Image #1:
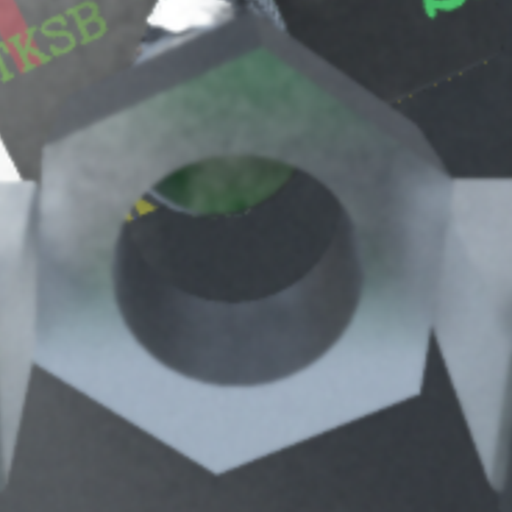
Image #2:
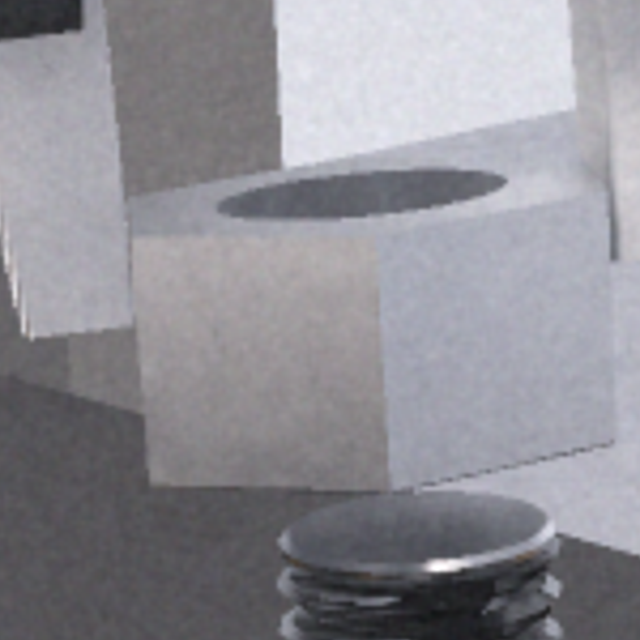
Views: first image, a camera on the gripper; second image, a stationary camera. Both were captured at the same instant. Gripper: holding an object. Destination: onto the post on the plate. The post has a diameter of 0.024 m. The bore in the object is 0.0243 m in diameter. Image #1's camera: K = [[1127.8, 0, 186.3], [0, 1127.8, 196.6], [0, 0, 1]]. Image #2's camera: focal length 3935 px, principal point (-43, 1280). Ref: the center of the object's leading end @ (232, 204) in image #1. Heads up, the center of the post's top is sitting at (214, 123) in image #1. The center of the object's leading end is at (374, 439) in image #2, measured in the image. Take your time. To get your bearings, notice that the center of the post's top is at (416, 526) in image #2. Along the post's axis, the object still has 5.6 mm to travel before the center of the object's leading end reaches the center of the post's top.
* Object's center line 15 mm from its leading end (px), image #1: (236, 253)
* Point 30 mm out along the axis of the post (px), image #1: (212, 195)
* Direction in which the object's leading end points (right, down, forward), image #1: [0.01, -0.32, 0.95]
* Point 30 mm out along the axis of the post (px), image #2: (403, 161)
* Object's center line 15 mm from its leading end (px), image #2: (363, 260)
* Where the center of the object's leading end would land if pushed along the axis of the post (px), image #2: (377, 503)
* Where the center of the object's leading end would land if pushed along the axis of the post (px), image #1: (232, 191)
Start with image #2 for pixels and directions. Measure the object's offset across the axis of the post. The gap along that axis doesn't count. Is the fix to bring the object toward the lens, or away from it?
Toward the lens, 7.7 mm.
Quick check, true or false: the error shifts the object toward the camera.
False
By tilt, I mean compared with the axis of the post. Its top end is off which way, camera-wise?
Away from the camera.
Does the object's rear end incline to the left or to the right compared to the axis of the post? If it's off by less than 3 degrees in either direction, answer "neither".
neither
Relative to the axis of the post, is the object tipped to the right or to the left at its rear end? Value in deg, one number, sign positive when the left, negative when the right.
+1
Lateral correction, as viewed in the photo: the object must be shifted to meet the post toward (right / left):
Right
